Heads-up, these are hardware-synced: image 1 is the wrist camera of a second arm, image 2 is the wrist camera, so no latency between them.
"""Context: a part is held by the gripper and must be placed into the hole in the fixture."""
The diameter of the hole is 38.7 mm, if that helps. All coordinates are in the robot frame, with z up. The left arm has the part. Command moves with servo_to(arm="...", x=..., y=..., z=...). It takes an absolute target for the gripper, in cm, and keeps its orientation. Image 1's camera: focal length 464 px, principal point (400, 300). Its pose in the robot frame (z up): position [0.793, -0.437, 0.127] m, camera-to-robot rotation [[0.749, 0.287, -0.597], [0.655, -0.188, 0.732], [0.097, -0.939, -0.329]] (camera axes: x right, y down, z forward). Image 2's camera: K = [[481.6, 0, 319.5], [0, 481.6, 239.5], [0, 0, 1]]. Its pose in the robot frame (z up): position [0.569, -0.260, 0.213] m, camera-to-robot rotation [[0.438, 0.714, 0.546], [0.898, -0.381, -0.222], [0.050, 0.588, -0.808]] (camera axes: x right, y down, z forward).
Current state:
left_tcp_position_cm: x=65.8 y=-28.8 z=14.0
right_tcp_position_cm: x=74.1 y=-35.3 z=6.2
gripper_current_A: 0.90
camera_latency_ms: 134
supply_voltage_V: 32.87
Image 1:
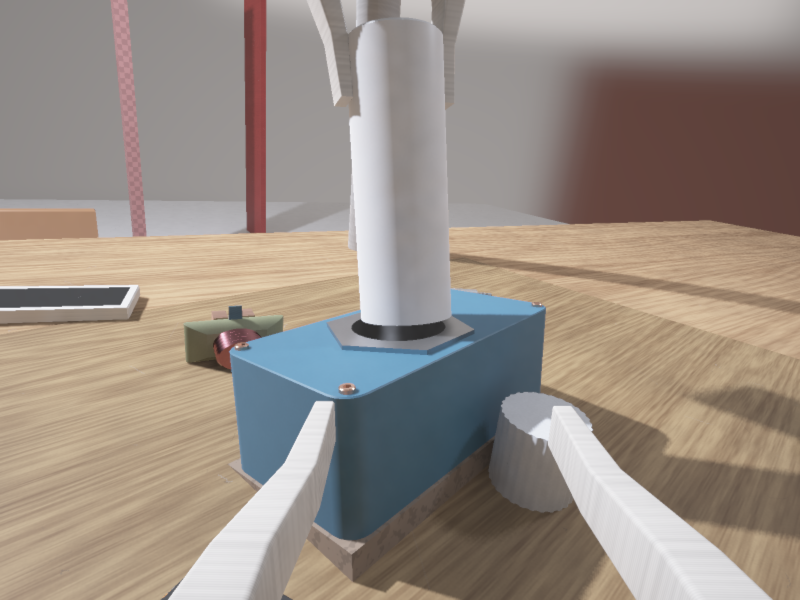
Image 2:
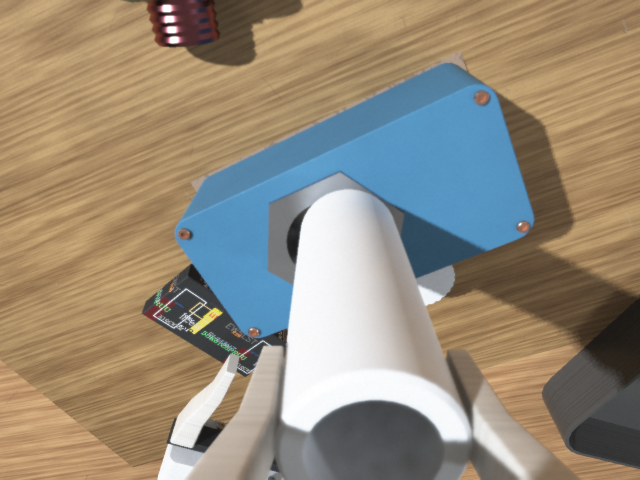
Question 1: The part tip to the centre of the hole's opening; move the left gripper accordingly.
servo_to(arm="left", x=66.0, y=-29.5, z=13.8)
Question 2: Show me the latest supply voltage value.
32.87 V
